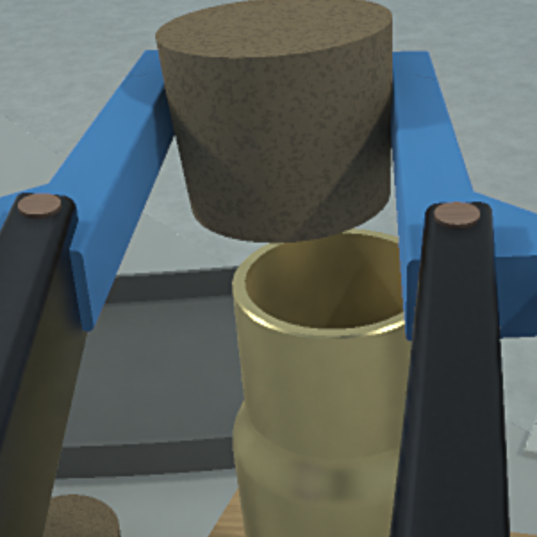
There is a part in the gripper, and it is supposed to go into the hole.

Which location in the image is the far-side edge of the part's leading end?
[291, 160]
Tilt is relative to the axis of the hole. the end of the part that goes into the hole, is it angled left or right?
right
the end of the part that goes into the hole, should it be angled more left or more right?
left
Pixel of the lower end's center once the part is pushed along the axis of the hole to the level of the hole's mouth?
[300, 342]
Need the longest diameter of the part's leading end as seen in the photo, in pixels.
199 px
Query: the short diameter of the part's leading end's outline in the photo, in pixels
82 px
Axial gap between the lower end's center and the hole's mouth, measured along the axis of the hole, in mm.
27.2 mm
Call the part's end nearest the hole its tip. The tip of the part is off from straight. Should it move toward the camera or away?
away
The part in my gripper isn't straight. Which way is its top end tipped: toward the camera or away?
Away from the camera.
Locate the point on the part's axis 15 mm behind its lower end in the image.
[281, 104]
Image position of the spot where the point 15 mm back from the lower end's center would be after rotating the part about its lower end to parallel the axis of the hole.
[285, 106]
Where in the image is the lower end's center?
[290, 197]
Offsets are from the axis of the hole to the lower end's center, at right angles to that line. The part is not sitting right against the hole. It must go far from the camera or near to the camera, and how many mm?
Far from the camera, by 19.5 mm.
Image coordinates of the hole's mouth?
[336, 277]
